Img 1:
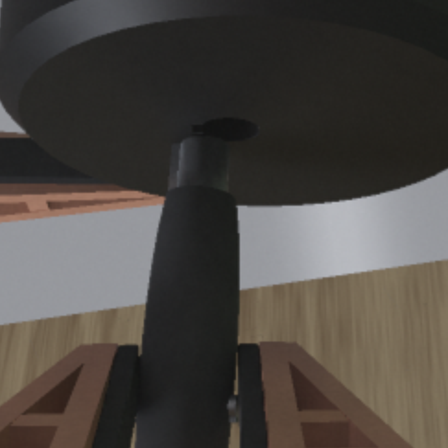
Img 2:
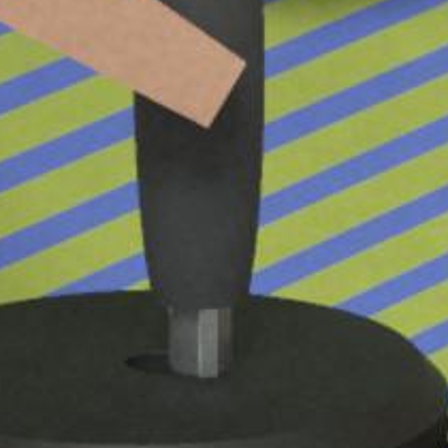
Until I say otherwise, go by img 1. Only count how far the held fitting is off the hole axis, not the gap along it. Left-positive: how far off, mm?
2.4 mm

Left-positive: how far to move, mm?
-2.4 mm

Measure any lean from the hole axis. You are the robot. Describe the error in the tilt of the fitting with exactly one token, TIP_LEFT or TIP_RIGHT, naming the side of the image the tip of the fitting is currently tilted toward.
TIP_RIGHT

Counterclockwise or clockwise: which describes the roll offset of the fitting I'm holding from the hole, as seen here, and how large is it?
Counterclockwise, 11°.

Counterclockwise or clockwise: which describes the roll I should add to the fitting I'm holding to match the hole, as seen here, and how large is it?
Clockwise, 11°.

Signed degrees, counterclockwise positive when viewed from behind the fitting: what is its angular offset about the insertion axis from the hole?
+11

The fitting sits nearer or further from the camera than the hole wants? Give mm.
Further, 3.5 mm.

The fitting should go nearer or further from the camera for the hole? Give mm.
Nearer, 3.5 mm.
